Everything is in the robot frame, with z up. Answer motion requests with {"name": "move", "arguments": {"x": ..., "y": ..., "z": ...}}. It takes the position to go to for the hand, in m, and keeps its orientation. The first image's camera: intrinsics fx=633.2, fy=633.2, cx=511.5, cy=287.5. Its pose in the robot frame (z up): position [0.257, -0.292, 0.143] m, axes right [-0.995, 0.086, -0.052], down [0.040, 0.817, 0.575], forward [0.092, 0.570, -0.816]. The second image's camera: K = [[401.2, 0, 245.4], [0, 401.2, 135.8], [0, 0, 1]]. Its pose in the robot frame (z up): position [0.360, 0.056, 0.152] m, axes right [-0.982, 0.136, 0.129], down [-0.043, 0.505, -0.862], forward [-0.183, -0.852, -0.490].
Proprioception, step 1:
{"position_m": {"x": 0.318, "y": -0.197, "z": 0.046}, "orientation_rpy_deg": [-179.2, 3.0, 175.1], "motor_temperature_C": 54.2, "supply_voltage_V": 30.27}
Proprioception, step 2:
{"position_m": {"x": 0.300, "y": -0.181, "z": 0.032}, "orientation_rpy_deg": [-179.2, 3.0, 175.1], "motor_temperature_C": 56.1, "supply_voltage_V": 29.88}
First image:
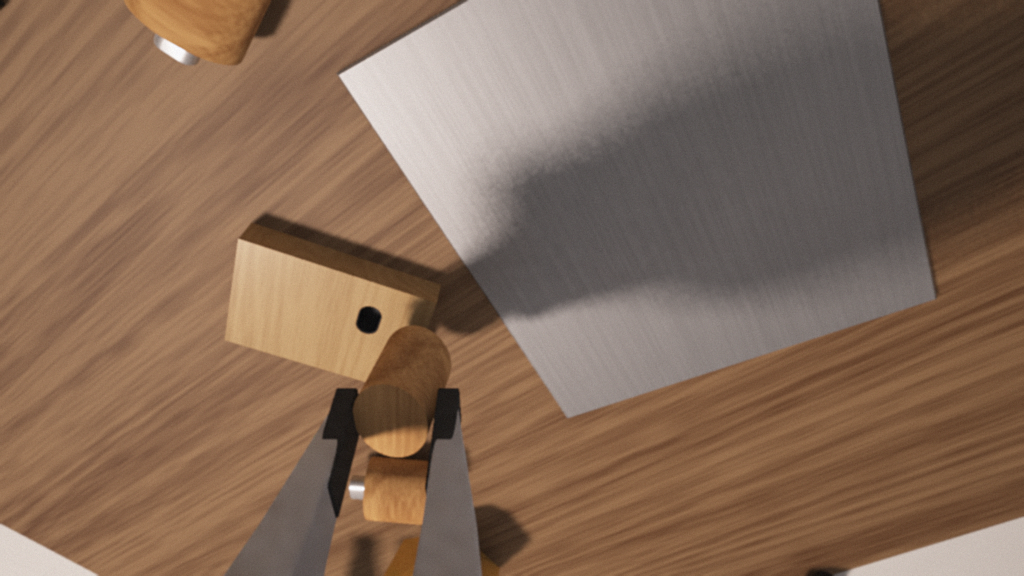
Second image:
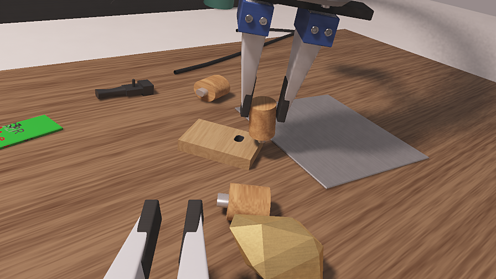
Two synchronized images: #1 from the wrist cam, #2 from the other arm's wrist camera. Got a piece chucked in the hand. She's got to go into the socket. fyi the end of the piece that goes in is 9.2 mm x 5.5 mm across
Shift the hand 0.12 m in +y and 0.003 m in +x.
{"name": "move", "arguments": {"x": 0.303, "y": -0.061, "z": 0.032}}
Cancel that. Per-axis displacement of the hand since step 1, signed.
{"x": -0.018, "y": 0.016, "z": -0.014}
